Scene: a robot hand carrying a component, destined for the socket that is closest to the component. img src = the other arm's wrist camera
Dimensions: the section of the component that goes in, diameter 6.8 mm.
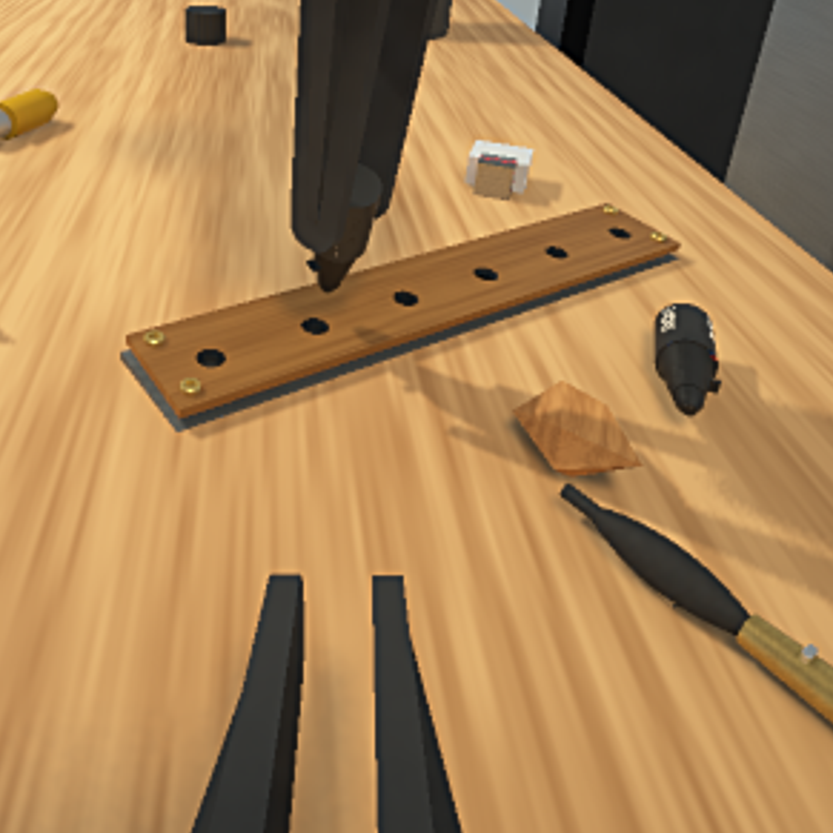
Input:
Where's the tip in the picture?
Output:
(327, 288)
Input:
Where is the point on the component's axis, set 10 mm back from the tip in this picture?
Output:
(332, 265)
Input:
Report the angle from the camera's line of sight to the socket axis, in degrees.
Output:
54.4
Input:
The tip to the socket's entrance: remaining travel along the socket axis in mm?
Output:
9 mm
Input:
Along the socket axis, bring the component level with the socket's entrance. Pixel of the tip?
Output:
(323, 315)
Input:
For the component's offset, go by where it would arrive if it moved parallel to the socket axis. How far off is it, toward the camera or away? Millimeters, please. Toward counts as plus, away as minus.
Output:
-6 mm
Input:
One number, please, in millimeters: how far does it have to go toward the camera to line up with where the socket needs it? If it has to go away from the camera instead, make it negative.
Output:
+6 mm
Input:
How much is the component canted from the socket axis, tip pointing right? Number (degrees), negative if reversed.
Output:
-3.0
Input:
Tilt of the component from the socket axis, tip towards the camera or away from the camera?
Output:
away
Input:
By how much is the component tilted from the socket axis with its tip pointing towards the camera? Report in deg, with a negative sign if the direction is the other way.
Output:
-19.4
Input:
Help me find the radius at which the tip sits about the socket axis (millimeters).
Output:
6
